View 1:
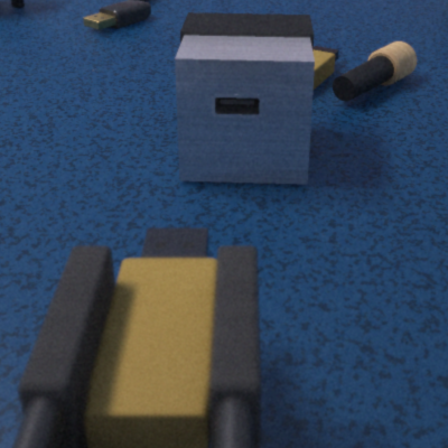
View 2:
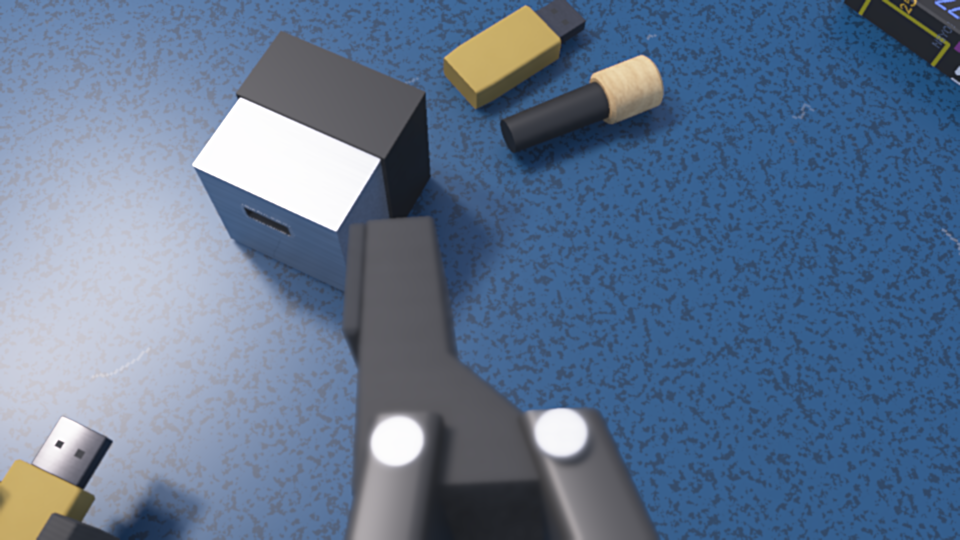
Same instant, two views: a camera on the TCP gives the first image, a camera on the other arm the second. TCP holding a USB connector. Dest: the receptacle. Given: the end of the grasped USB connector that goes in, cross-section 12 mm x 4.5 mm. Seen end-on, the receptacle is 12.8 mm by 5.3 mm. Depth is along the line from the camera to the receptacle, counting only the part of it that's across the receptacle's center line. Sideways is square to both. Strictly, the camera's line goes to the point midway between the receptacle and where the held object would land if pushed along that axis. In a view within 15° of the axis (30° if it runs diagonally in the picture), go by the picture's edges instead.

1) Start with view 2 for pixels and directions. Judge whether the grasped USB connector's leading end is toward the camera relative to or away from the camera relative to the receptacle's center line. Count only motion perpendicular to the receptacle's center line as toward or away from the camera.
away

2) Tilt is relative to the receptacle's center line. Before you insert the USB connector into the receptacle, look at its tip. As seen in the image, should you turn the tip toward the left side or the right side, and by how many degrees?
The right side, 2 degrees
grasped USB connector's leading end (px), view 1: (178, 236)
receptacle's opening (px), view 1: (237, 106)
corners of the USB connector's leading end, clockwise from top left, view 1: (147, 226), (208, 226), (209, 245), (148, 245)
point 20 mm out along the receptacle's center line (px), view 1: (233, 137)
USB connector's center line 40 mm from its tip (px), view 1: (151, 411)
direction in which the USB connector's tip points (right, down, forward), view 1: [0.00, -0.43, 0.90]
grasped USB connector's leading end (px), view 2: (88, 428)
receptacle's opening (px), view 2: (267, 221)
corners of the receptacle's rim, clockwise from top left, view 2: (243, 206), (287, 226), (291, 236), (247, 216)
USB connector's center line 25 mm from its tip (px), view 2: (22, 532)
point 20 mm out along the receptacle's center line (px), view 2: (223, 287)
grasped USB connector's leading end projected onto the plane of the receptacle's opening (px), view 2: (237, 207)
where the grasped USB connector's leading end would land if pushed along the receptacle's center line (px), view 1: (206, 106)
